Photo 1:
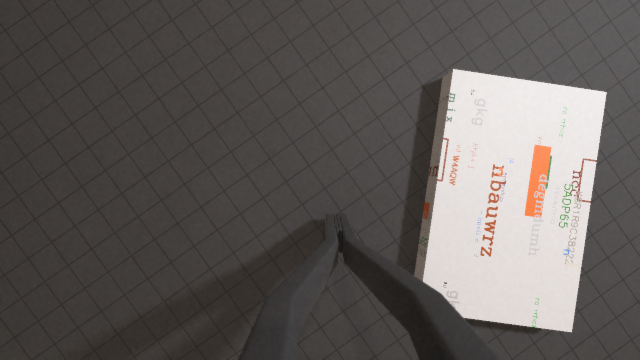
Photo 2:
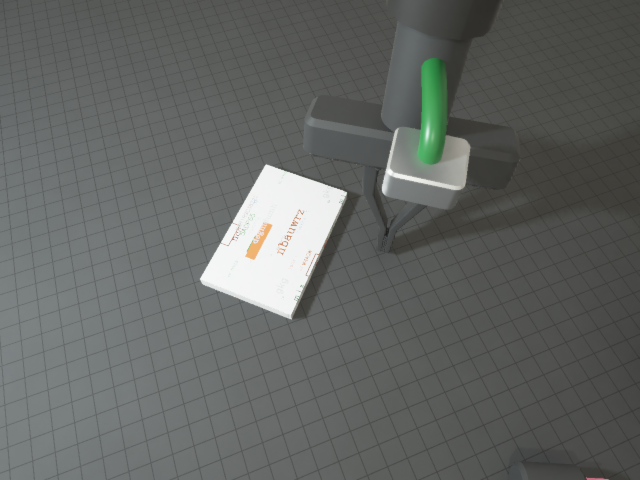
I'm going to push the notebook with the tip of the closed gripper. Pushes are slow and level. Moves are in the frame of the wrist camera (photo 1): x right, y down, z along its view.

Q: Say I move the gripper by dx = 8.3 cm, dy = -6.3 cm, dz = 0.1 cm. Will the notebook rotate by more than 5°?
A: Yes

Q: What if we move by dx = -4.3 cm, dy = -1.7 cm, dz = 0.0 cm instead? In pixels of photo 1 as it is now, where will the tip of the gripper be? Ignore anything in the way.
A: [255, 192]

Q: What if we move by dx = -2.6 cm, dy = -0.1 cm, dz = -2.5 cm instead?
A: [280, 232]
